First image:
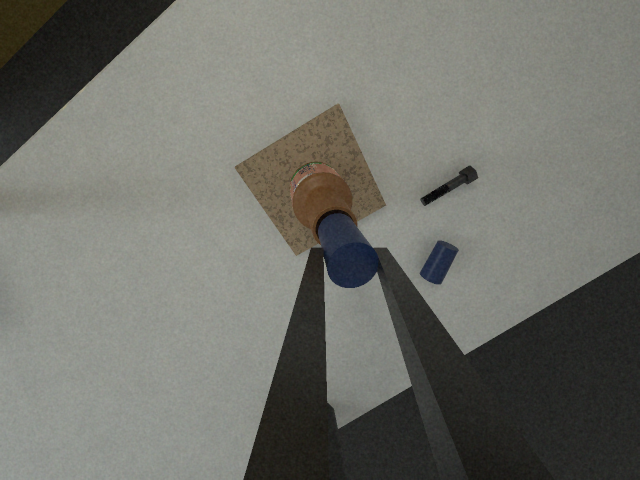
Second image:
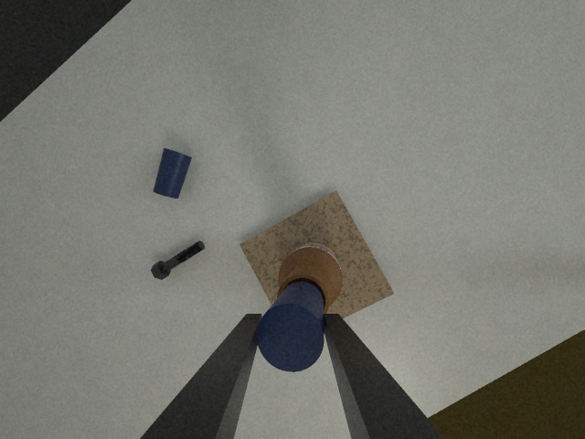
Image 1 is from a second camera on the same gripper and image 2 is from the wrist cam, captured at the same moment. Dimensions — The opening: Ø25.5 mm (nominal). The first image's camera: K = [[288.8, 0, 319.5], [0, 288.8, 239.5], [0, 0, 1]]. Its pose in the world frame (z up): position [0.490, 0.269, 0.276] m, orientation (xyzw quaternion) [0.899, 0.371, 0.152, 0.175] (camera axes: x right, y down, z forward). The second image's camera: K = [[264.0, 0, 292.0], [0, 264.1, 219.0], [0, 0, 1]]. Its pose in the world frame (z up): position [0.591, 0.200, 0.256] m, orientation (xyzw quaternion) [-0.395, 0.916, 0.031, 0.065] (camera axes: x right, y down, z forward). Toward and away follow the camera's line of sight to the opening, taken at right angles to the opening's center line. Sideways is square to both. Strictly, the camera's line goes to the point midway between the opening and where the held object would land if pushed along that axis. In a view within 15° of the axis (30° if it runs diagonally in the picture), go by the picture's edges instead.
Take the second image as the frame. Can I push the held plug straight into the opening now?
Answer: Yes. It's lined up and straight, so guide it straight in.

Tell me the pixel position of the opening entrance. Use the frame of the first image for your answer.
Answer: (335, 228)

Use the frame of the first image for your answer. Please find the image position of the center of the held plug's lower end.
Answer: (336, 230)

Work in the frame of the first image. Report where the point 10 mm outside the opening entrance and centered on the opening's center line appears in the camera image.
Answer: (338, 234)

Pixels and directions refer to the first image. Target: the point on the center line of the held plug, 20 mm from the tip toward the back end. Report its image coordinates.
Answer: (343, 245)

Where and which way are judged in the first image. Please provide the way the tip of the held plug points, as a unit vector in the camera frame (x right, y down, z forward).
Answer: [-0.14, -0.43, 0.89]

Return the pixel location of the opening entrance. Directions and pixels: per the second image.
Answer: (302, 300)

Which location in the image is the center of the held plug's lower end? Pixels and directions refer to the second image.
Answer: (301, 302)

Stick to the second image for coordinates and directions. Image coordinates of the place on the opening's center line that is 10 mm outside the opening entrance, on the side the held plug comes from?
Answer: (300, 306)

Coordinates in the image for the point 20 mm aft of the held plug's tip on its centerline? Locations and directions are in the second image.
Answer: (297, 316)

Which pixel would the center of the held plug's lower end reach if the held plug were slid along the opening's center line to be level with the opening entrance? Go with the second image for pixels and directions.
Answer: (302, 300)

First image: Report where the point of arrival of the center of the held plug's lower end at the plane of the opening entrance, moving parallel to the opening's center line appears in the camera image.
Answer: (335, 228)

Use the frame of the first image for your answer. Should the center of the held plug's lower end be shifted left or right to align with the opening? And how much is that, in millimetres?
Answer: 0.1 mm left
